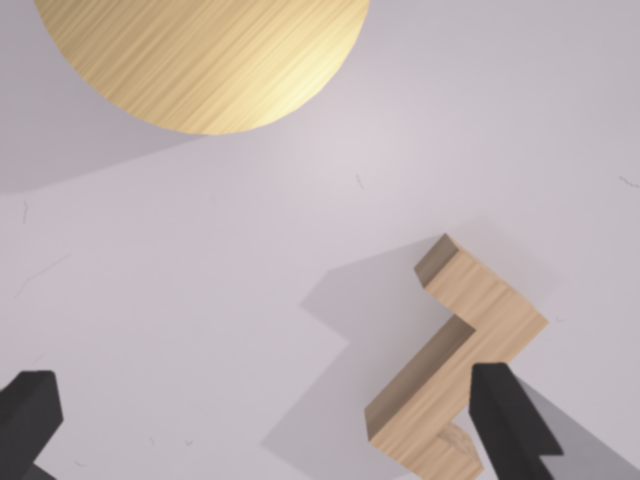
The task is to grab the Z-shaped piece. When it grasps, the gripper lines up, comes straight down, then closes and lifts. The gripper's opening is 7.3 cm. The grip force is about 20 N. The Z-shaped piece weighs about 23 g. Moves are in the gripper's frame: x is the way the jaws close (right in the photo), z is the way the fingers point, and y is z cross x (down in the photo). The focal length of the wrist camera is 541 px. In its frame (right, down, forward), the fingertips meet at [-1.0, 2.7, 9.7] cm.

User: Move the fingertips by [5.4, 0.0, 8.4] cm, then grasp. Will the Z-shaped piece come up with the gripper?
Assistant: No

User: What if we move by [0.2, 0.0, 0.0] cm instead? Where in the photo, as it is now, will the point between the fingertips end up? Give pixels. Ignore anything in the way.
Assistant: [274, 392]
